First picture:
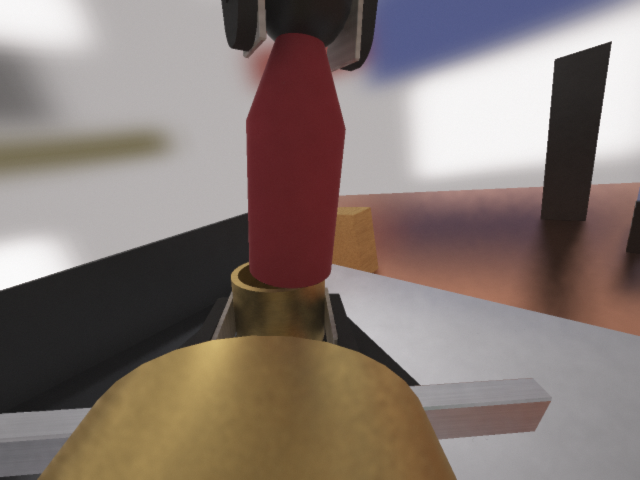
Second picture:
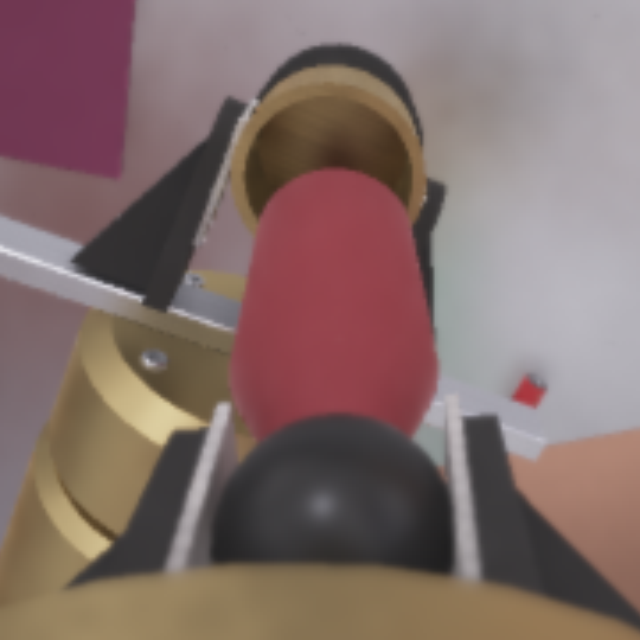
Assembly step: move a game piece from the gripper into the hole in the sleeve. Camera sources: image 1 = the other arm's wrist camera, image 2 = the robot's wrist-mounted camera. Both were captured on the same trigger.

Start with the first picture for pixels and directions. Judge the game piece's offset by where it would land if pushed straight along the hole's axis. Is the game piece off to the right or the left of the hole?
It's off to the right.
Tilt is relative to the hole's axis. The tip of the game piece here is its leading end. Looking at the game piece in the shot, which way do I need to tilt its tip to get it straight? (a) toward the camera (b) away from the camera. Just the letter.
a
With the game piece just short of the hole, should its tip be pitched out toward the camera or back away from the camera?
Out toward the camera
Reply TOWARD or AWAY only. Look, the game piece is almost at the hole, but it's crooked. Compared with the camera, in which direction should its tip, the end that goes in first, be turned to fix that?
TOWARD
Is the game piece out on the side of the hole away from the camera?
No
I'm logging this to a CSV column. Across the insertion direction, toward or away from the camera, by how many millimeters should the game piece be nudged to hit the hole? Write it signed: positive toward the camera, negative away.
-9
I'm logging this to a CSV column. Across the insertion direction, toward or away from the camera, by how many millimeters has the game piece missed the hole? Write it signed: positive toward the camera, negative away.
9
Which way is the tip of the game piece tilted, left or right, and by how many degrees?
Left, 3.5 degrees
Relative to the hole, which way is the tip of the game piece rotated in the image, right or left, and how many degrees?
Left, 3.5 degrees
